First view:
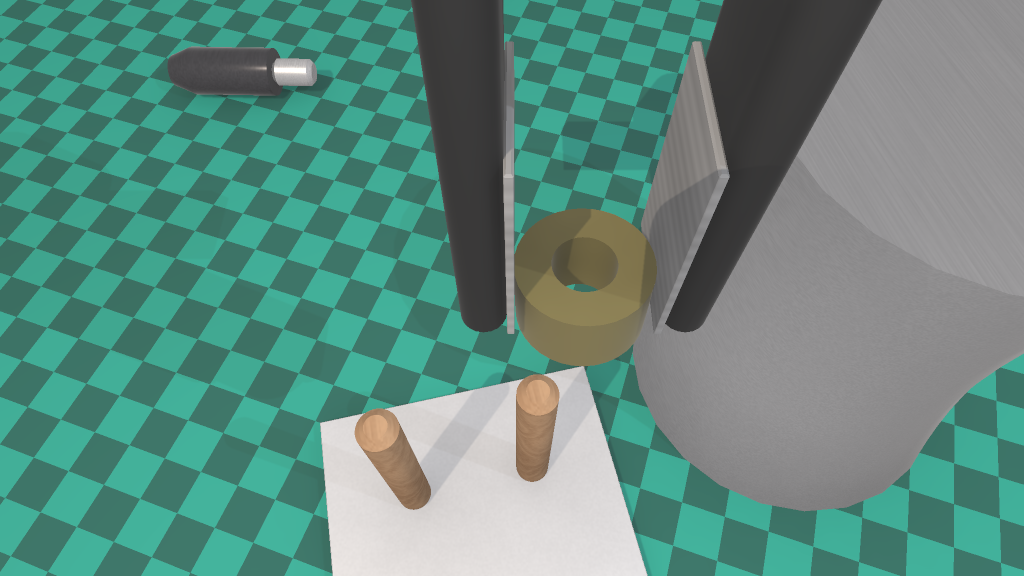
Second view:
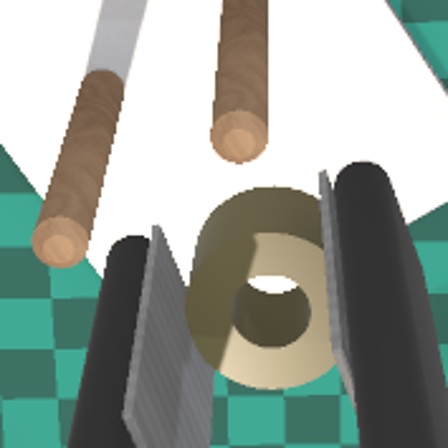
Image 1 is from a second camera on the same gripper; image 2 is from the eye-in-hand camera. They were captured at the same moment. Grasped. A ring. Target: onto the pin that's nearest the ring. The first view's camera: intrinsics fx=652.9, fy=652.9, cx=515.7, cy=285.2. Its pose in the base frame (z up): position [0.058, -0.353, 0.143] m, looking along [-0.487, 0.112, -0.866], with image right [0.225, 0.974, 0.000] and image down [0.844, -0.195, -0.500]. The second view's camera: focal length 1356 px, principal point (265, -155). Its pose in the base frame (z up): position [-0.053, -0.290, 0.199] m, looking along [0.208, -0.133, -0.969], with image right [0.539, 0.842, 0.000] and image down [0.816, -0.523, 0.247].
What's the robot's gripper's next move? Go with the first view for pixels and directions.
Swing the ring's tail end 3 deg closer to the camera, pivoting on its leading end. Shift the ring 5 mm left and 1 mm closer to the camera. Then guide it straight on.
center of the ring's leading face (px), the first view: (579, 309)
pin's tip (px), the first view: (538, 390)
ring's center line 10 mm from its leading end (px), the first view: (584, 269)
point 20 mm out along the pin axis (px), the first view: (541, 345)
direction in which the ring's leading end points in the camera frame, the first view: [0.02, 0.54, 0.84]
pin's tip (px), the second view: (239, 143)
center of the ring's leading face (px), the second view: (274, 258)
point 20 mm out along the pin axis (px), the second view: (235, 218)
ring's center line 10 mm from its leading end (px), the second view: (271, 306)
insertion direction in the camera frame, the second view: [0.00, -0.25, 0.97]
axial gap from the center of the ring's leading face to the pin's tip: 32 mm
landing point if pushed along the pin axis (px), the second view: (272, 131)
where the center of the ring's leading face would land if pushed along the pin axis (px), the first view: (565, 390)

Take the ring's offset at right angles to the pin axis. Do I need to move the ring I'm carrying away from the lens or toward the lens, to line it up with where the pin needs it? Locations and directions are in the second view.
I need to move it away from the lens.

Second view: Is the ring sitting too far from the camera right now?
No
